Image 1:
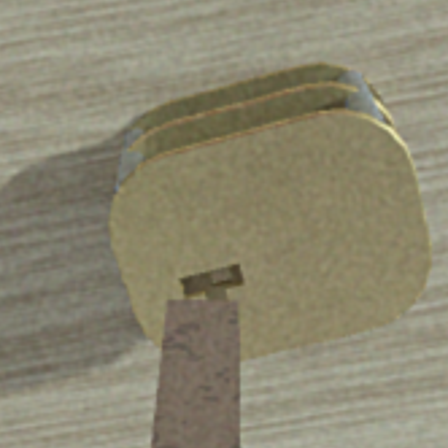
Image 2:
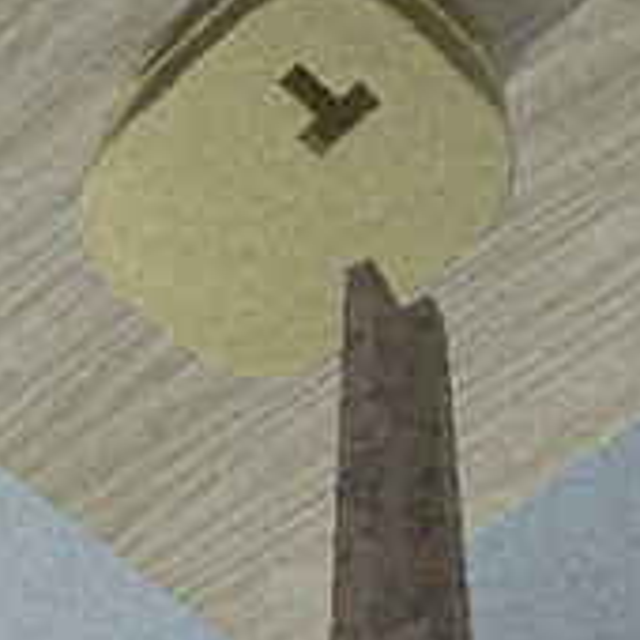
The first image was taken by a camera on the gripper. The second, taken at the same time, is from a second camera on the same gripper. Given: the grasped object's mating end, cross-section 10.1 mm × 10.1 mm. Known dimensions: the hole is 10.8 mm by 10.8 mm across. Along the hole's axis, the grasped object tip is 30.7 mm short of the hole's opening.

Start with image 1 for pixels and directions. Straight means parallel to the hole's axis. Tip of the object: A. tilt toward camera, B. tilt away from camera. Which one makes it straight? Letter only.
B

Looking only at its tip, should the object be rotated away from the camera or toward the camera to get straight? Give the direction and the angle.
Away from the camera, 2°

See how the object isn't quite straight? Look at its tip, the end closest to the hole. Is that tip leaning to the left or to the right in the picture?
Right

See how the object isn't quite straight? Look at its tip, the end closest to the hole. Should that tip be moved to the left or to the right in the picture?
Left

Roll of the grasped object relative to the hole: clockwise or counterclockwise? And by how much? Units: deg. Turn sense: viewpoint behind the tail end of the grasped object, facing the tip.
clockwise, 17°

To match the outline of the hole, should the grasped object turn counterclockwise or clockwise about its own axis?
counterclockwise

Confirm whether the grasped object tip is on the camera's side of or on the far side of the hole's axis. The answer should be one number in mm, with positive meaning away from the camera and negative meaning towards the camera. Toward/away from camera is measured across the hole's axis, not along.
-11.1

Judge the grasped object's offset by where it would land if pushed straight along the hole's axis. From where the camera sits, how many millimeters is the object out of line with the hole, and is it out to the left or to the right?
2.3 mm, to the left

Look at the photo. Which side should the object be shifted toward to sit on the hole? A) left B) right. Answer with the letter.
B
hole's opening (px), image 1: (216, 298)
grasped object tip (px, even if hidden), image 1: (202, 328)
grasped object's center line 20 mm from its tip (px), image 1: (198, 411)
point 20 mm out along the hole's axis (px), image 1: (218, 357)
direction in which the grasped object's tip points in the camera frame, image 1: [0.04, -0.46, 0.89]
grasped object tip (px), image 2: (380, 298)
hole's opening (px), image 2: (320, 102)
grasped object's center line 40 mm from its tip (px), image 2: (382, 544)
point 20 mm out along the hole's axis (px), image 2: (312, 178)
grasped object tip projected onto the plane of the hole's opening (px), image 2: (382, 165)
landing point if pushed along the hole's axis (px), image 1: (201, 240)
